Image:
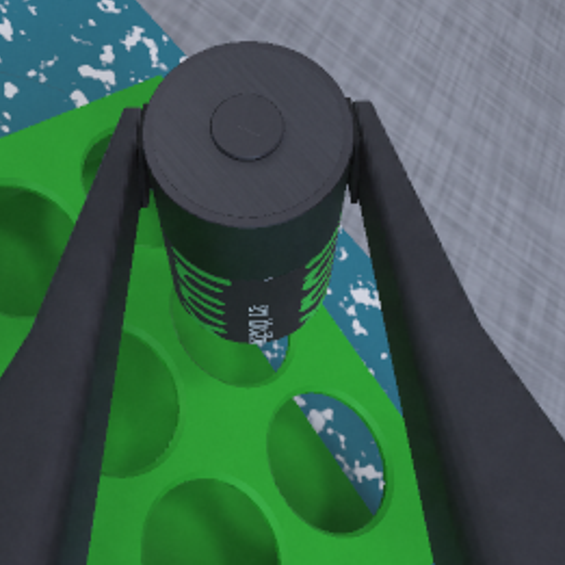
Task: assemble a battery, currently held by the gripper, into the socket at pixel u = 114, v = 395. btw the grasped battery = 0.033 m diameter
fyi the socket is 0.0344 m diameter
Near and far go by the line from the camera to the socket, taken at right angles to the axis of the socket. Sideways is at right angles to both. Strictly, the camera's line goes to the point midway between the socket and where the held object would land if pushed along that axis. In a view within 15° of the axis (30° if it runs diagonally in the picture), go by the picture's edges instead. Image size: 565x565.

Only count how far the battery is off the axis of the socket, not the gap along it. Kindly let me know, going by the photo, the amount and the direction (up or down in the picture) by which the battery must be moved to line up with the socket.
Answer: Down, 2.7 mm
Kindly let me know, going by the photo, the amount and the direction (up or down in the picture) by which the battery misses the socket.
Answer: Up, 2.7 mm
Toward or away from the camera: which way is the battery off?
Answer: Away from the camera
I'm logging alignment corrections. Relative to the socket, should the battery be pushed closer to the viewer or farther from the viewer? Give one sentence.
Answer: It should be pushed closer to the viewer.
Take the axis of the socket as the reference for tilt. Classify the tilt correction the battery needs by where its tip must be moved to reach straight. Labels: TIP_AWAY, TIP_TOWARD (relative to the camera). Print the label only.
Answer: TIP_TOWARD
